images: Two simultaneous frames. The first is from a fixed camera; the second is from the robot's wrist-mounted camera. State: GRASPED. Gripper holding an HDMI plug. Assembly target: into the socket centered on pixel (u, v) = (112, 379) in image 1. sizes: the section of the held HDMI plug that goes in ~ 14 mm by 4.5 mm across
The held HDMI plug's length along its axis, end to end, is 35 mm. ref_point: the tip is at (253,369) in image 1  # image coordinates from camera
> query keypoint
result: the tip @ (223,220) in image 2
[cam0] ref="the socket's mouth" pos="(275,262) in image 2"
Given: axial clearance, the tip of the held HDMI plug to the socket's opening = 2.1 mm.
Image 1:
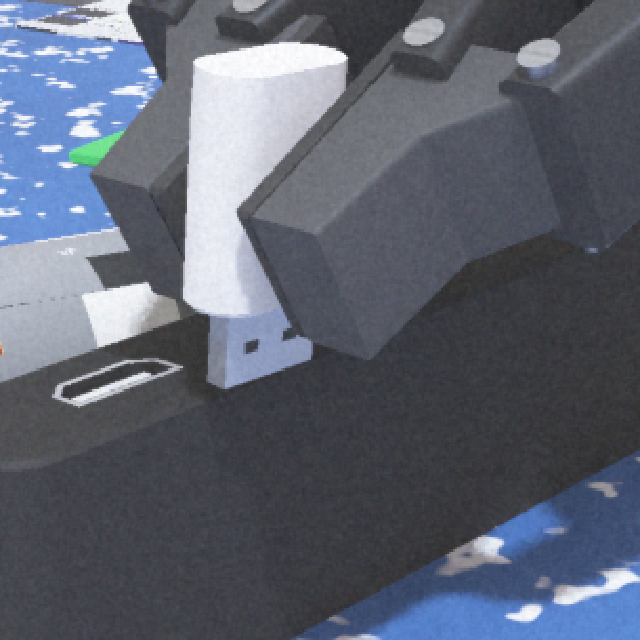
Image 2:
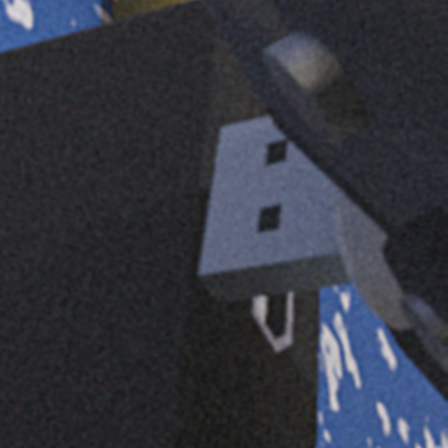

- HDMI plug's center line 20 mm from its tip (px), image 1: (264,197)
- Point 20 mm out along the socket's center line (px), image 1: (104,208)
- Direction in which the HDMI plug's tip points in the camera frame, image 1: [-0.10, 0.90, 0.42]
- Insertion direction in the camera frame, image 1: [-0.03, 0.91, 0.41]
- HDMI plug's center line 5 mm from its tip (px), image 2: (301,206)
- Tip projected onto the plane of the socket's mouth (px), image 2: (191,225)
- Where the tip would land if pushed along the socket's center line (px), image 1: (254,387)
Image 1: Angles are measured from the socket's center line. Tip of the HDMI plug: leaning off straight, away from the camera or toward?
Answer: Away
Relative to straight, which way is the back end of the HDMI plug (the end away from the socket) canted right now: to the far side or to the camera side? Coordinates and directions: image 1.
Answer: Camera side
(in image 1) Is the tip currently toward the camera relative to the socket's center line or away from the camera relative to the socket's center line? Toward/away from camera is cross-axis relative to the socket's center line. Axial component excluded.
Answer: Toward
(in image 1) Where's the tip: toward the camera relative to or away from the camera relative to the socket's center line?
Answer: Toward
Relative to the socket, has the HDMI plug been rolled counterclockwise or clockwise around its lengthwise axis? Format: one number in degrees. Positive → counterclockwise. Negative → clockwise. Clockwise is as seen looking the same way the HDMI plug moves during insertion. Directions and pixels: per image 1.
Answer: -1
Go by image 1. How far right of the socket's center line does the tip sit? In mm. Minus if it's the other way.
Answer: 16
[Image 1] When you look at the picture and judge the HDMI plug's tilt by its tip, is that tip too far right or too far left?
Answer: The tip is too far left.
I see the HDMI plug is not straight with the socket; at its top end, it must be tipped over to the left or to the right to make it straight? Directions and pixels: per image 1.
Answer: It must be tipped to the left.
